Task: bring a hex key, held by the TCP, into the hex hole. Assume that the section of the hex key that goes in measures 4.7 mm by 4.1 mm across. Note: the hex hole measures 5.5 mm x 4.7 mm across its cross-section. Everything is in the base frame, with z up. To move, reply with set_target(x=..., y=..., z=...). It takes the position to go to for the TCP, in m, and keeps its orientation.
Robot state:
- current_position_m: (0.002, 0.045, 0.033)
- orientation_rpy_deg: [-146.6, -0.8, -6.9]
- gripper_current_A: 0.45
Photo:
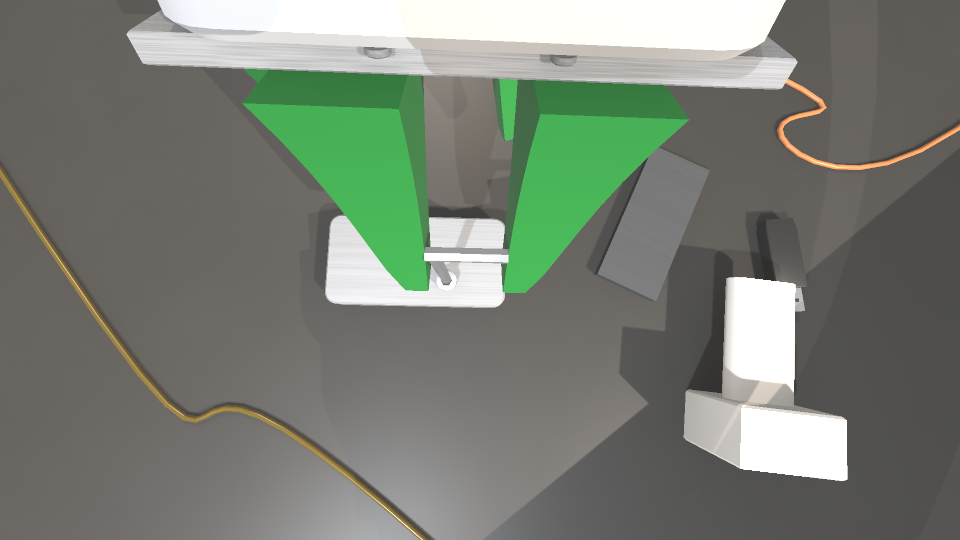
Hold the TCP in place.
set_target(x=0.002, y=0.045, z=0.033)
